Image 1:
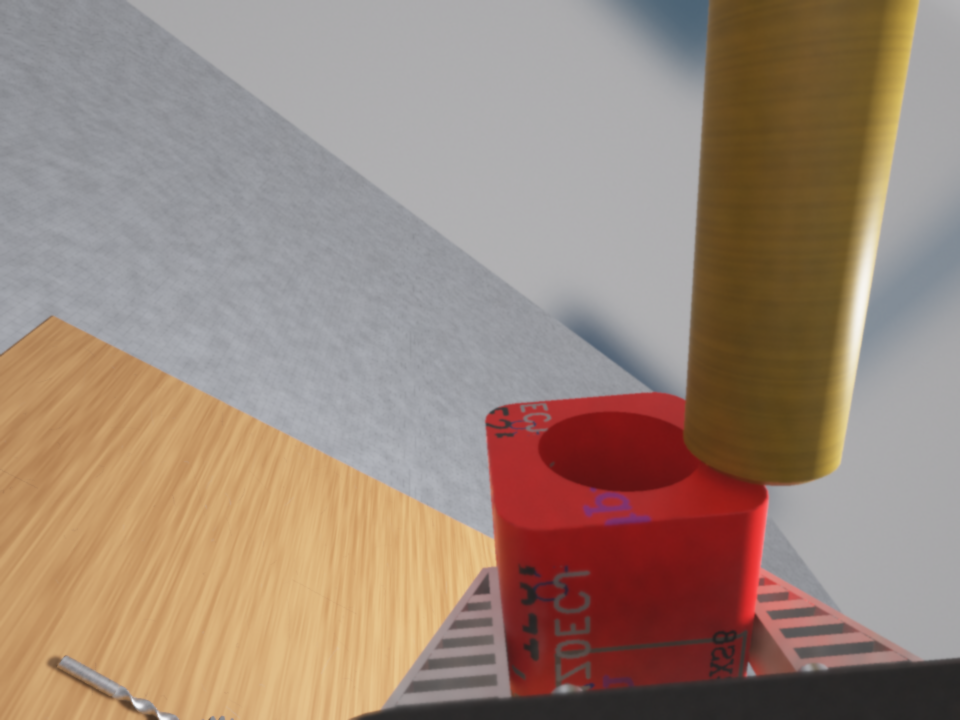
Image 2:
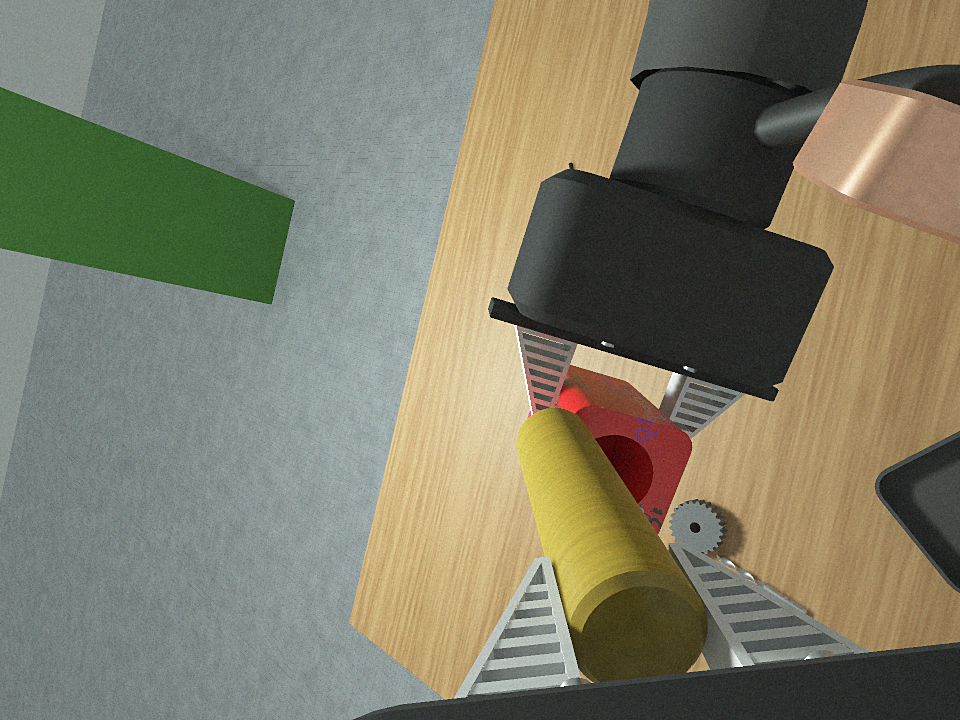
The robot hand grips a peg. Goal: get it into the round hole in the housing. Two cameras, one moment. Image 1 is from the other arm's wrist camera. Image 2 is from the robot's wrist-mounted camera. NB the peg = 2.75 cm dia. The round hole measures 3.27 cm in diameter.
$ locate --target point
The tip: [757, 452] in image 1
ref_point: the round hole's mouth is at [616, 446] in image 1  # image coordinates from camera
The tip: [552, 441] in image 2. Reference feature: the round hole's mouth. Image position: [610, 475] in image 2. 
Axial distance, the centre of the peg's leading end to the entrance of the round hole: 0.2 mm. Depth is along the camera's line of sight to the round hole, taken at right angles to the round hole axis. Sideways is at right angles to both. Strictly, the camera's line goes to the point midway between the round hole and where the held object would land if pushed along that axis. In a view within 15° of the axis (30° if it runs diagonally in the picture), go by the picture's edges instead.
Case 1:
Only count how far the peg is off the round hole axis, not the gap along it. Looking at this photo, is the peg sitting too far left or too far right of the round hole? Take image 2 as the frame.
It's sitting too far left.

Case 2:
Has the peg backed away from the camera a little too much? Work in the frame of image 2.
No

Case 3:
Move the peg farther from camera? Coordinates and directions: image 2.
Yes

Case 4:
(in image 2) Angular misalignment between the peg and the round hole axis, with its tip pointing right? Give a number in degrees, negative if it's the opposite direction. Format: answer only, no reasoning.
0

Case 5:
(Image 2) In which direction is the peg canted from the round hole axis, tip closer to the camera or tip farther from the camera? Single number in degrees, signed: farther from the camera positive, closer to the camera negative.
0
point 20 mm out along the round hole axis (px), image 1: [618, 356]
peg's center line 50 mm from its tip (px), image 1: [786, 188]
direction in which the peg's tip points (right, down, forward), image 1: [0.07, 0.94, 0.34]
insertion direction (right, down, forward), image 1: [0.07, 0.94, 0.34]
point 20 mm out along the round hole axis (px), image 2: [625, 499]
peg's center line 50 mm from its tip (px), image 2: [580, 504]
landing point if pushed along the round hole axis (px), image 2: [552, 441]
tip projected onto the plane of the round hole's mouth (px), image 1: [757, 452]
